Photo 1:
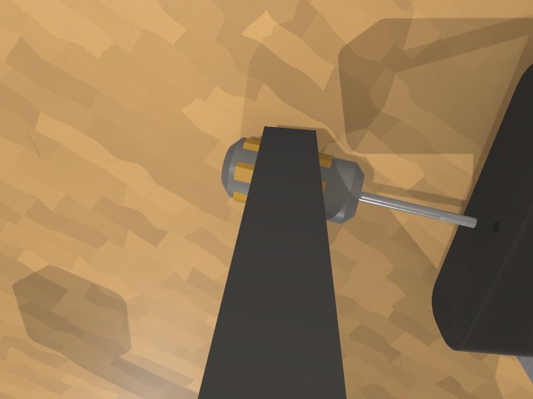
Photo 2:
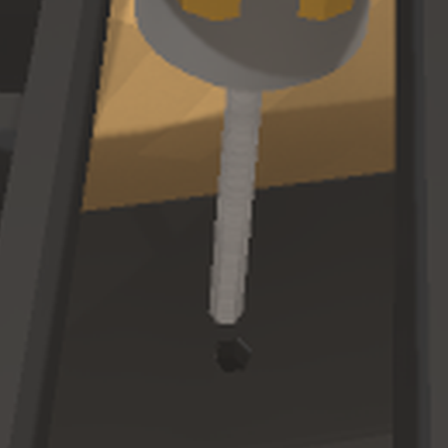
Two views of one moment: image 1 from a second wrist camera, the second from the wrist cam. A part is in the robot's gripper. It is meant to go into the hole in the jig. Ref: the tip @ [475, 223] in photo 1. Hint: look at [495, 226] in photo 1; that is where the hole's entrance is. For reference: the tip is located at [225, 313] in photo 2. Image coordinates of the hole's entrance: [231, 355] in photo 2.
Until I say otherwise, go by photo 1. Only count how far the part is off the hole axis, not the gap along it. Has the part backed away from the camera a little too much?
Yes
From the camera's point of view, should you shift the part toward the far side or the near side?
The near side
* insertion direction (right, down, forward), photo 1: [0.99, 0.10, 0.05]
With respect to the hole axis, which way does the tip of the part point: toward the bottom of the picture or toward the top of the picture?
down
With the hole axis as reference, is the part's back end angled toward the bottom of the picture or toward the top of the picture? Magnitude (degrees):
up, 8°
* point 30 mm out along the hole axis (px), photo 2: [270, 190]
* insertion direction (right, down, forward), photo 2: [-0.09, 0.65, 0.76]
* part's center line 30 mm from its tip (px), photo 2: [246, 70]
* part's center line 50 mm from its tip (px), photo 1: [304, 183]
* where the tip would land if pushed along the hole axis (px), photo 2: [220, 336]
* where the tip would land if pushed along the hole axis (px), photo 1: [491, 224]
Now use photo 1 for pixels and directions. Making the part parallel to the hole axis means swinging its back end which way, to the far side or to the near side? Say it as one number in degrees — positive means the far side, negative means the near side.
-12
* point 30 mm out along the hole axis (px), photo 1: [390, 215]
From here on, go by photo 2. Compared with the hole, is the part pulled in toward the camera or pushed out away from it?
Pushed out
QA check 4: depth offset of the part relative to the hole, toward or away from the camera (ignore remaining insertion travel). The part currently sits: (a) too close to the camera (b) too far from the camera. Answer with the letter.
b
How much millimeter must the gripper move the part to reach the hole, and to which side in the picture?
1.5 mm to the right
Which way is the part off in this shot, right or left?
It's off to the left.
